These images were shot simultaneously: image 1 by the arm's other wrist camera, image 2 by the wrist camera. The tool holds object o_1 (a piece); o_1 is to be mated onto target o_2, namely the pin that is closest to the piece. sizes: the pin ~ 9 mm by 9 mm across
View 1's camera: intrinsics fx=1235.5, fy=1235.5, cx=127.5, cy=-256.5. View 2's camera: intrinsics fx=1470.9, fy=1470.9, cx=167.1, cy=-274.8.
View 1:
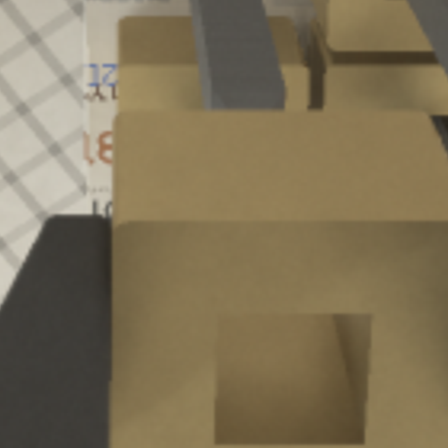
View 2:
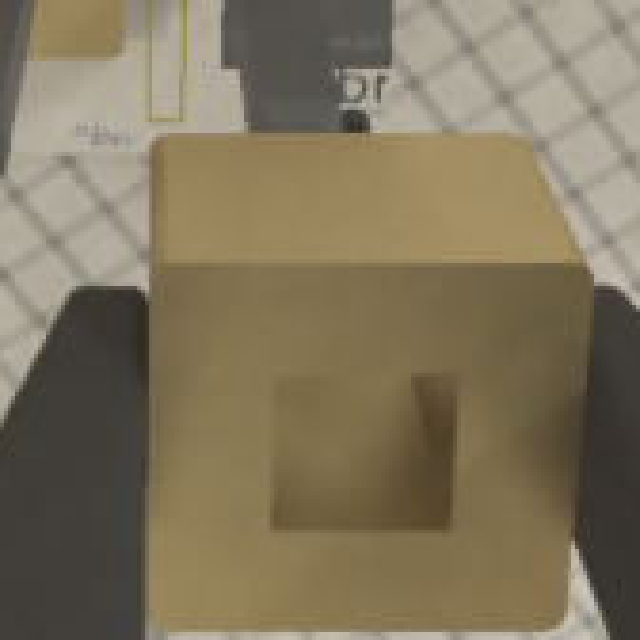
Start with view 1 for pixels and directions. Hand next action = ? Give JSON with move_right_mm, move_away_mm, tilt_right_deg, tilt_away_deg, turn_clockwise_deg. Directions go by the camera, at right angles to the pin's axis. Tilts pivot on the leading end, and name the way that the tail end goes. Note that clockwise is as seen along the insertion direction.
{"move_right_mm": 0.6, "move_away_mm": 0.9, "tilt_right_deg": 0, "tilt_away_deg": 0, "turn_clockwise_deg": 0}
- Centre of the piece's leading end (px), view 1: [267, 248]
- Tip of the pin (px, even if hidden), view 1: [249, 129]
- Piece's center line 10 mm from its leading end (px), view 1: [280, 316]
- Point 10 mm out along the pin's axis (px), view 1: [259, 177]
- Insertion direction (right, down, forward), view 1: [-0.01, -0.23, 0.97]
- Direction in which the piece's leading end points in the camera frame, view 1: [-0.01, -0.24, 0.97]
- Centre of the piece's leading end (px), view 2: [334, 300]
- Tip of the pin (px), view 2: [298, 146]
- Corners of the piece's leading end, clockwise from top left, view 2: [148, 132], [531, 131], [508, 458], [147, 459]
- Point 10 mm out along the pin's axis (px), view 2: [308, 201]
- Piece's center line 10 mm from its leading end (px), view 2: [349, 379]
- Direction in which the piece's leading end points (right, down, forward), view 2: [-0.01, -0.24, 0.97]
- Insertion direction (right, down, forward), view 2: [-0.01, -0.24, 0.97]
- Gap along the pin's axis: 23.8 mm
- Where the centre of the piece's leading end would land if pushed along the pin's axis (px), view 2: [305, 153]
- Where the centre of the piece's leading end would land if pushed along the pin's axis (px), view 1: [243, 123]
